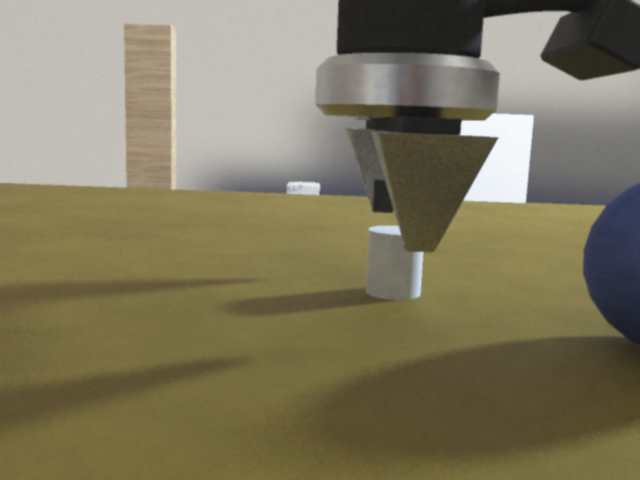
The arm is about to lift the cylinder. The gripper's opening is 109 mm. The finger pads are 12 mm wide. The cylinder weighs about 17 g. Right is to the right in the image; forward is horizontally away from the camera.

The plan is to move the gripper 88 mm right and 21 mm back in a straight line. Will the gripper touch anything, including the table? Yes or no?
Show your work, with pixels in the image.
Path of the gripper's tip: (397, 228) to (598, 242)
Height above the table: 34 mm to 34 mm
After 60 mm, a finger hits the ball at (604, 232).
Answer: Yes
